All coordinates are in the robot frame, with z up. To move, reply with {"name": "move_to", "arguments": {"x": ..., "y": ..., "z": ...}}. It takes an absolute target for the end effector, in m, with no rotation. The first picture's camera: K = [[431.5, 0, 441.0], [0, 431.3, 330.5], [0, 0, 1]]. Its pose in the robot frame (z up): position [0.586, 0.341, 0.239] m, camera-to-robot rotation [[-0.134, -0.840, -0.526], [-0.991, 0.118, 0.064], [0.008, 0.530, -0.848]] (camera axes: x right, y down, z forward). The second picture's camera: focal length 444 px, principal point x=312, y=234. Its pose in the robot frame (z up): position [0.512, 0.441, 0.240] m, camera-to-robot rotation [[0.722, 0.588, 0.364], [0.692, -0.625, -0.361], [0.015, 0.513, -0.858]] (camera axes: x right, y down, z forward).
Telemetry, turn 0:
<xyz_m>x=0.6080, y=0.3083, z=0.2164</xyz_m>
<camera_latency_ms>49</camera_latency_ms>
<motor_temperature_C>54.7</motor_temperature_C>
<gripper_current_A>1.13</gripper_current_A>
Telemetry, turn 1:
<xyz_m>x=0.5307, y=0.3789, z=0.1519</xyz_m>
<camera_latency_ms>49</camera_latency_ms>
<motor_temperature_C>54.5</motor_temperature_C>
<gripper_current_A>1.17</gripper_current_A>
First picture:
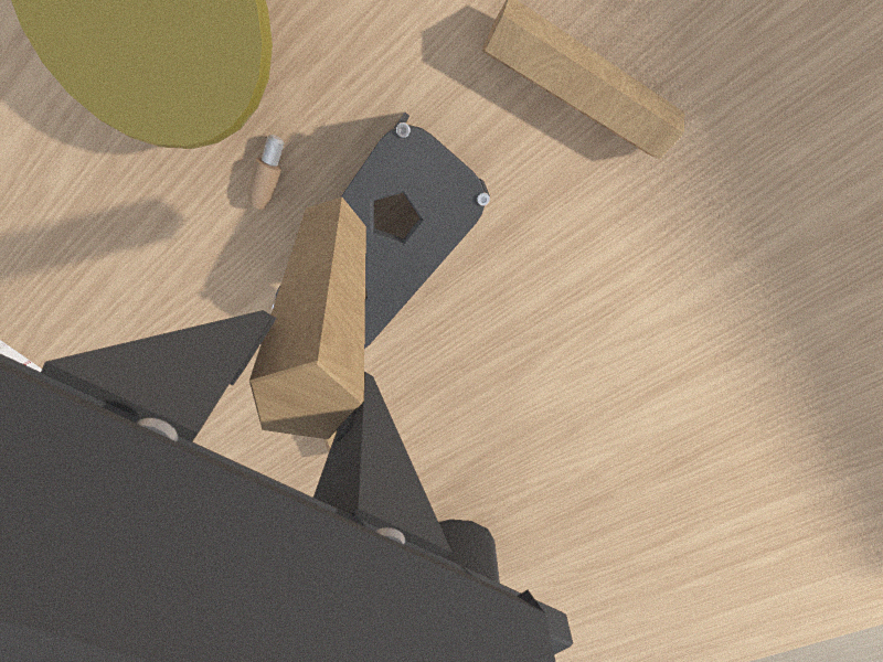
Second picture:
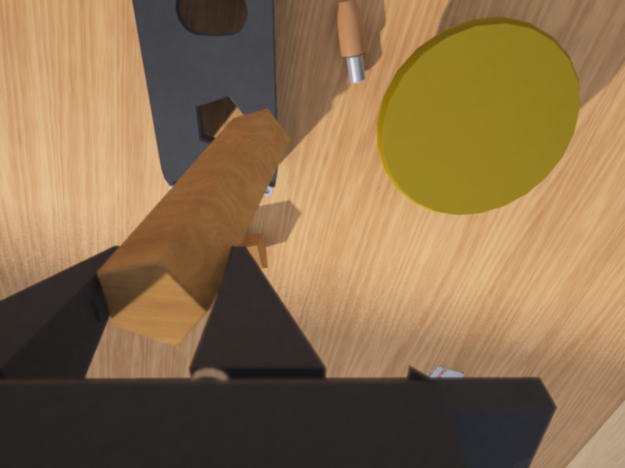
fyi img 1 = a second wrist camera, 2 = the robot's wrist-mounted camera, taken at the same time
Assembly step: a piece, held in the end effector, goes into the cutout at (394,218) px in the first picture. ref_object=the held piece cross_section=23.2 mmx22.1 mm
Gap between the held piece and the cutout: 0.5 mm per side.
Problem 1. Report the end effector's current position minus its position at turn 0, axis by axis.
x=-0.0773, y=0.0706, z=-0.0645

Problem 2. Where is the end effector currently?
x=0.5307, y=0.3789, z=0.1519
